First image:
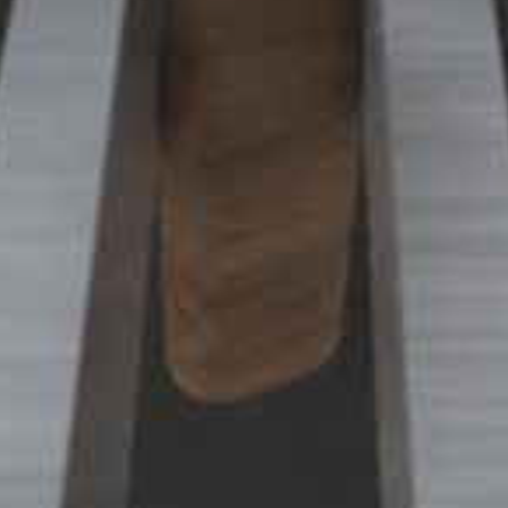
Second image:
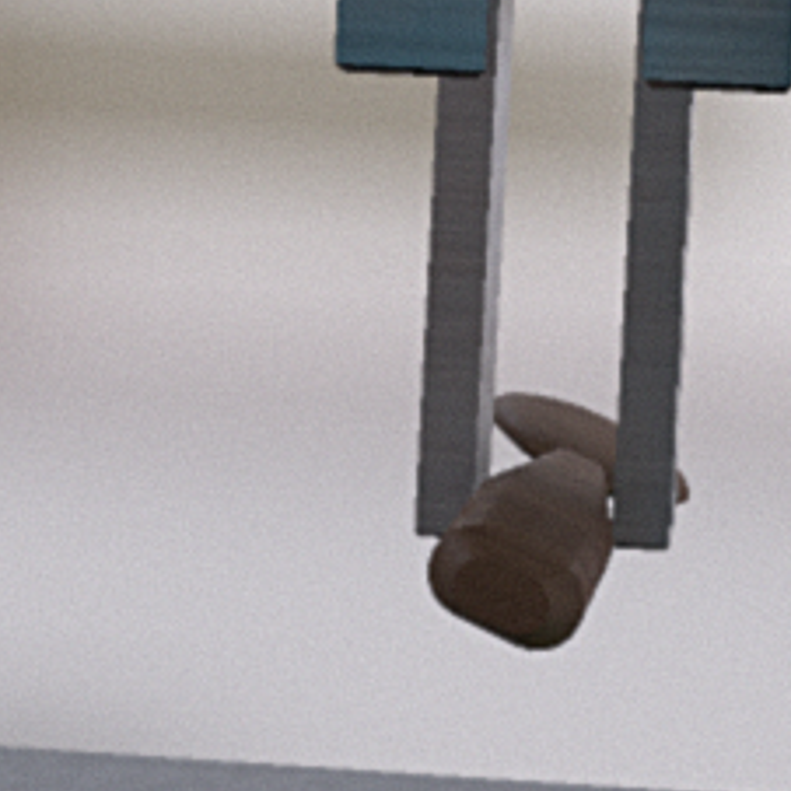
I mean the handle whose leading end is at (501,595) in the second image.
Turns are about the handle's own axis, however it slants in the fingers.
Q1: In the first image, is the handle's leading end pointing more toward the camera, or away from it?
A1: away

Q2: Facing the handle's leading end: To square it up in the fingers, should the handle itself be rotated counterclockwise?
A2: yes

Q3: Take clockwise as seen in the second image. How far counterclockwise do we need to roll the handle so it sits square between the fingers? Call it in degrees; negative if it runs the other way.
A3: 23

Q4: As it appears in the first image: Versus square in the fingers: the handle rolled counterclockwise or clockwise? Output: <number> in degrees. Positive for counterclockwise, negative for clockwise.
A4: 23

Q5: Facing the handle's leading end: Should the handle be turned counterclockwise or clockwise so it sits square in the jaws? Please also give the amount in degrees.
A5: counterclockwise, 23 deg
